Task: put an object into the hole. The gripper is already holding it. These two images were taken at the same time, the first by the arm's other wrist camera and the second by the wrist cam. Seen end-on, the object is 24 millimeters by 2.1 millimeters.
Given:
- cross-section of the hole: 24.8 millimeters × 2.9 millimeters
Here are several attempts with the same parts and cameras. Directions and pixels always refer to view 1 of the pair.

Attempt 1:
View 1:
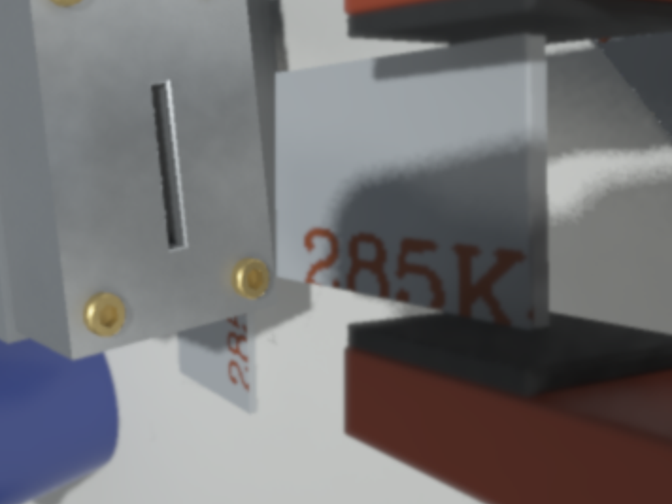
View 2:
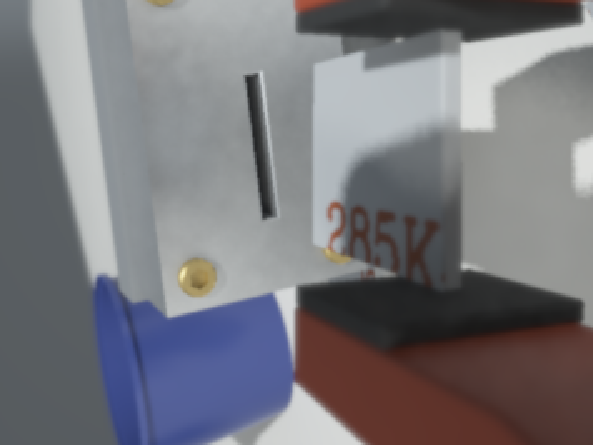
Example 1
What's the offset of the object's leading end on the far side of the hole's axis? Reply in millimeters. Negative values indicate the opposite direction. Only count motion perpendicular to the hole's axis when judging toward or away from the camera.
-2
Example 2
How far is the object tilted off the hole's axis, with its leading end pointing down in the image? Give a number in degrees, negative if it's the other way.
1
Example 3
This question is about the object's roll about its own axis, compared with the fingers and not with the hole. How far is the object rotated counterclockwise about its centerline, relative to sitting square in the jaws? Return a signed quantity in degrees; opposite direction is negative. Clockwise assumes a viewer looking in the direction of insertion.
-1

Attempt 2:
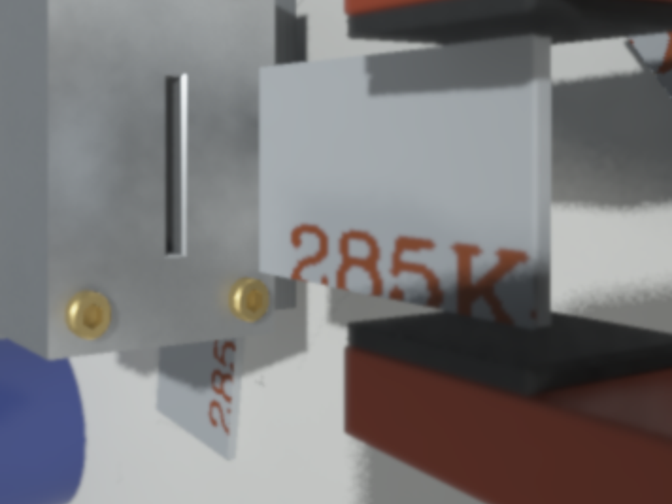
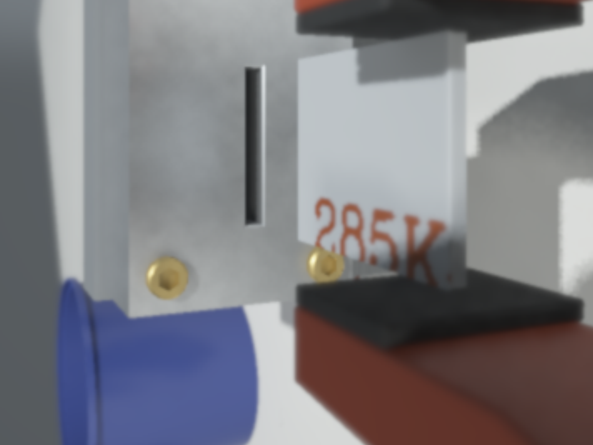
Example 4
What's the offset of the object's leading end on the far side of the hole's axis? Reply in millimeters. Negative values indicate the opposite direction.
0
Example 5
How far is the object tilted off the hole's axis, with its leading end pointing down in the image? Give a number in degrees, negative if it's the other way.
0
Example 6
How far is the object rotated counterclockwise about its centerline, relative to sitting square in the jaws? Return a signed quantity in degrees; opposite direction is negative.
0
